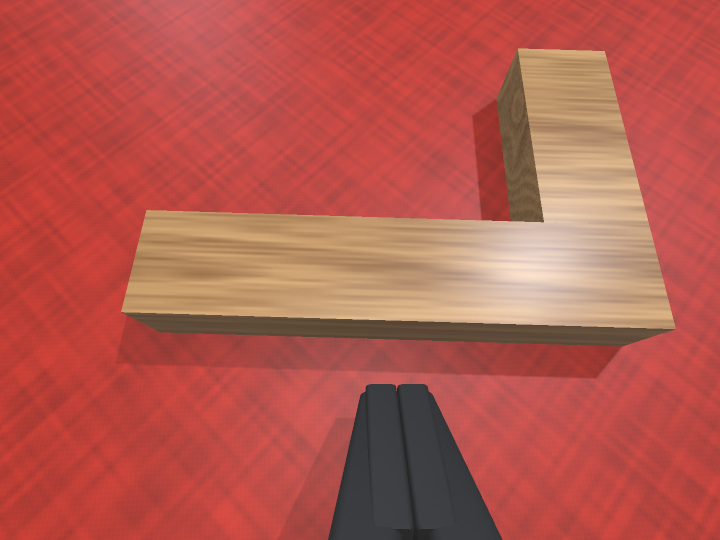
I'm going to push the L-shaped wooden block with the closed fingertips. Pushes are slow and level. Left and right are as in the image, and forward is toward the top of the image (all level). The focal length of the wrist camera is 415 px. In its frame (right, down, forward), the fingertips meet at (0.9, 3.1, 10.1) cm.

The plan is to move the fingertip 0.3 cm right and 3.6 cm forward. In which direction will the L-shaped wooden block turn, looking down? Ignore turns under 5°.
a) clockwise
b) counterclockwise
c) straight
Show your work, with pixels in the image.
The push goes from (395, 396) to (403, 258).
In the image, it goes mostly up.
The center of mass is at (452, 235). Projected to the push's height, it's at (455, 230).
The push's line passes left of the center of mass.
Pushing up, left of the center of mass, turns it clockwise.
Answer: a
